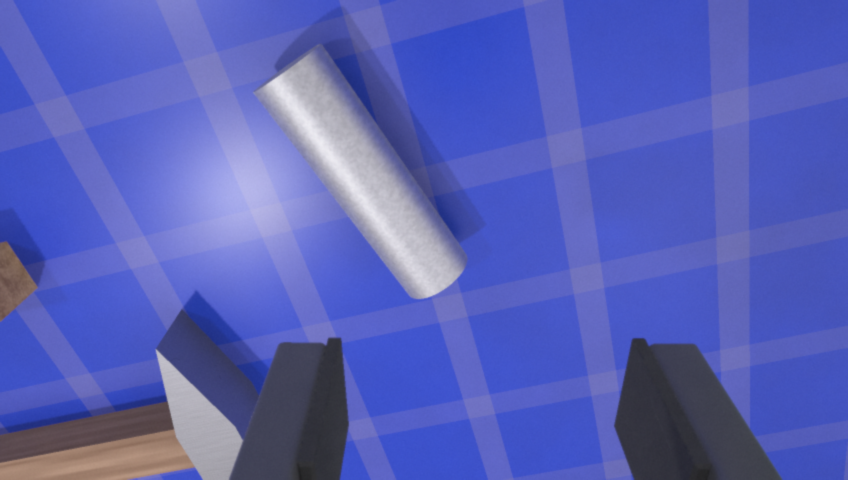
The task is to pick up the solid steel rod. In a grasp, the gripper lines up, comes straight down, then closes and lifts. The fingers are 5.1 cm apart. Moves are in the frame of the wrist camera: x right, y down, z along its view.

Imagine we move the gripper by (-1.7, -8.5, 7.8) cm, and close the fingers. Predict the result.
A finger hits the solid steel rod on the way in.

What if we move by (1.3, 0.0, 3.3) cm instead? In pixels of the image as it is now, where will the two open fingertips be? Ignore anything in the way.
(419, 348) and (629, 349)
